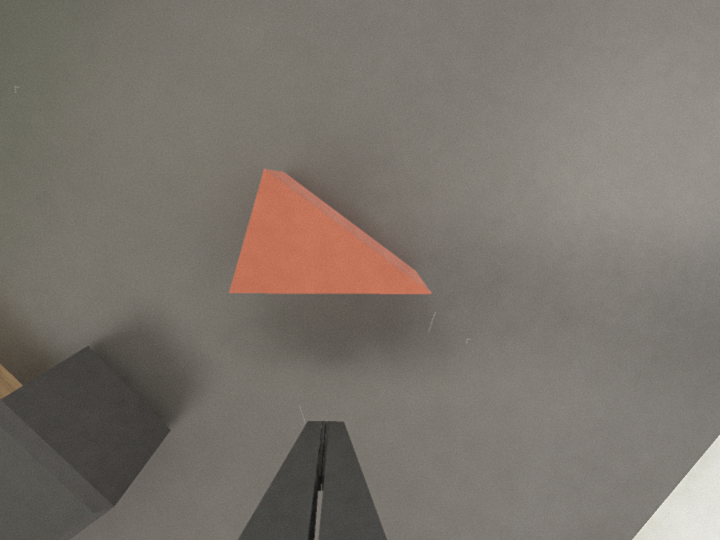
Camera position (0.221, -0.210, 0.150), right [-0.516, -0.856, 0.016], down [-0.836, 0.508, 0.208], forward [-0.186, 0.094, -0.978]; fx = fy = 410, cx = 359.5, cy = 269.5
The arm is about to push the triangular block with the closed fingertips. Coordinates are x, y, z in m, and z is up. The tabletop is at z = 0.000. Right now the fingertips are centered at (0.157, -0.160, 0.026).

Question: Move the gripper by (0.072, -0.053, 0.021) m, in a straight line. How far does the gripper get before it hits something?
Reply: All the way

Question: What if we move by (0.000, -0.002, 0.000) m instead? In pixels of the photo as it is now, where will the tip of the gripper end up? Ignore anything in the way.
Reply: (330, 425)
